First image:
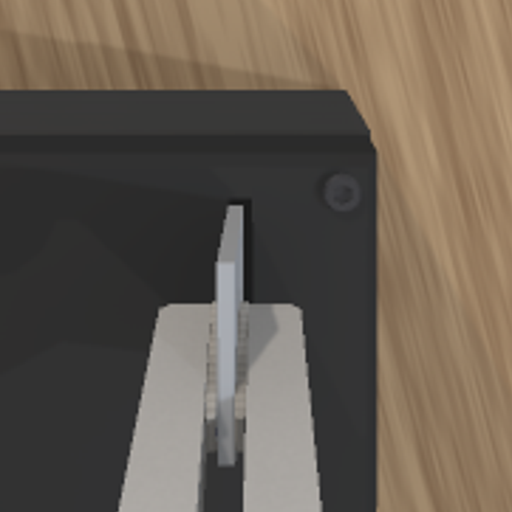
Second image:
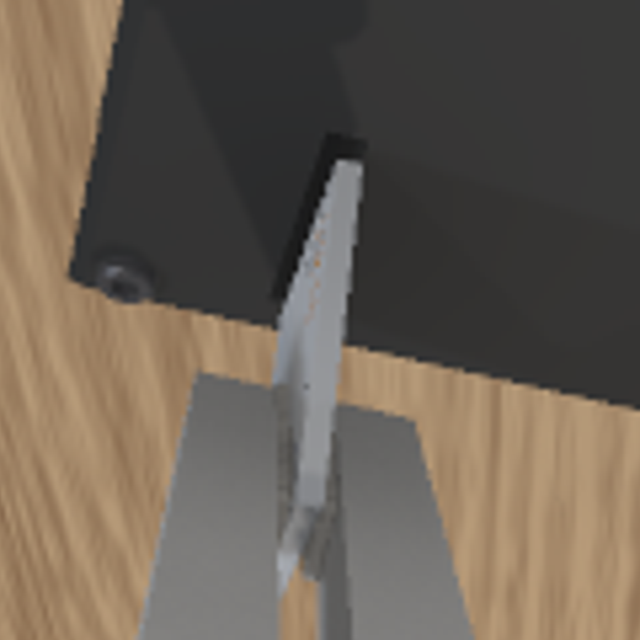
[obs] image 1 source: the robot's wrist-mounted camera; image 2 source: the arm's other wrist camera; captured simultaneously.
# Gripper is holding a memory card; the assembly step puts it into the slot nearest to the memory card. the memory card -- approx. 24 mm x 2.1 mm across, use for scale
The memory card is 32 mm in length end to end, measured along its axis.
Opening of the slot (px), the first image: (240,283)
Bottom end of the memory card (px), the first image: (236,286)
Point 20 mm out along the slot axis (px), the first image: (235,328)
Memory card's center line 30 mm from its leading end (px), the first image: (226,358)
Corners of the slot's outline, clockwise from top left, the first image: (227,197), (252,197), (252,368), (227,368)
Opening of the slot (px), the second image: (316,224)
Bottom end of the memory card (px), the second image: (320,241)
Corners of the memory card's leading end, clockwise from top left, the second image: (337,157), (362,162), (303,318), (281,313)
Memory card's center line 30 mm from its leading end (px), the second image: (279,555)
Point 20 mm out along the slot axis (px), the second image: (290,421)
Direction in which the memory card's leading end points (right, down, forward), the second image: [0.17, -0.73, 0.67]
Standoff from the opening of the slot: 1.7 mm
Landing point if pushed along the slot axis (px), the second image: (322,226)
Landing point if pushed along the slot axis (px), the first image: (236,282)
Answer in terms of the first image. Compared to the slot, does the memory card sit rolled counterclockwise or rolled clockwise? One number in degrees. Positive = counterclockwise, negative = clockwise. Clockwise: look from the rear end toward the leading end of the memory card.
0.0
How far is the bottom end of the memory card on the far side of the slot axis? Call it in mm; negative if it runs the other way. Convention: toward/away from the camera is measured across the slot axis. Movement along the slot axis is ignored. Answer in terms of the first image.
0.0
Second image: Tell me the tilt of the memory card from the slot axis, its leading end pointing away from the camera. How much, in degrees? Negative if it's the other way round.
-0.2
